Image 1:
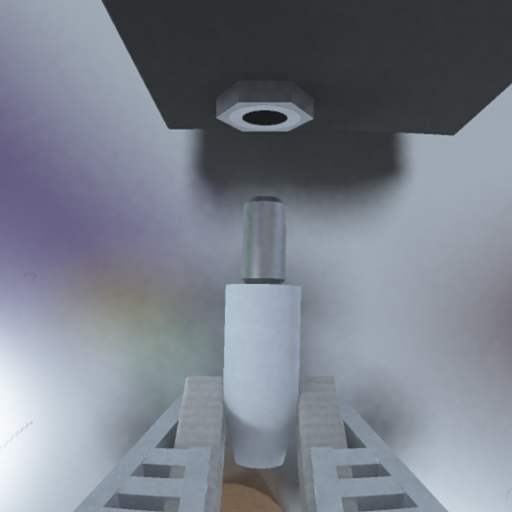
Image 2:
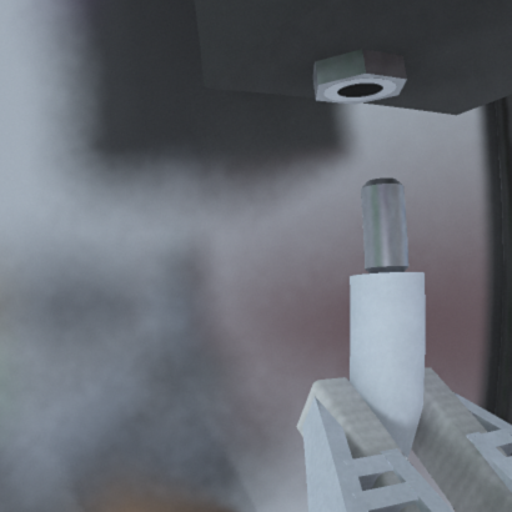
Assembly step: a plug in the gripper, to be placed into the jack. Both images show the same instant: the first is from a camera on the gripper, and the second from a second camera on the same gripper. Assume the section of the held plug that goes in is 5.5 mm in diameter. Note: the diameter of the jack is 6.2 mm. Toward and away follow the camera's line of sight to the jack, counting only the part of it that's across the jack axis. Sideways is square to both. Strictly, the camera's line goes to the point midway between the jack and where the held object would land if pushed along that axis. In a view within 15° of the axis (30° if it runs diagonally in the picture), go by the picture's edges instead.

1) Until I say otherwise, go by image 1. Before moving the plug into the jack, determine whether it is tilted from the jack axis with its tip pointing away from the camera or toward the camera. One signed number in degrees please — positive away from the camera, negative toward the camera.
1

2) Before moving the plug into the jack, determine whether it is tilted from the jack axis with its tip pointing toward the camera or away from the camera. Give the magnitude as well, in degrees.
away, 1 deg

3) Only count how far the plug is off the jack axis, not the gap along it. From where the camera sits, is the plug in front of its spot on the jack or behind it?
in front

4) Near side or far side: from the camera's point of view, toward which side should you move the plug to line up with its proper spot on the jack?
Far side

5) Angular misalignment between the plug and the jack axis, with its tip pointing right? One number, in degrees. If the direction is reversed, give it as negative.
1

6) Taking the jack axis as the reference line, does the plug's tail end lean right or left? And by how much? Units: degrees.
left, 1 deg
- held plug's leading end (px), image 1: [265, 199]
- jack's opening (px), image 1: [264, 117]
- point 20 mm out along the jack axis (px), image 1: [263, 265]
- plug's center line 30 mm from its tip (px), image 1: [259, 436]
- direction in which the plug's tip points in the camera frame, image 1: [0.02, -0.99, 0.12]
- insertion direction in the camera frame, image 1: [0.01, -1.00, 0.10]
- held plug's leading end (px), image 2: [381, 181]
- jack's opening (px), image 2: [360, 90]
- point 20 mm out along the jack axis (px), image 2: [375, 252]
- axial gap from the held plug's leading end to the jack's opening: 12 mm
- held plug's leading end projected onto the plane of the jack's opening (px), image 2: [370, 85]
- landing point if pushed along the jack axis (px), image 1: [265, 112]
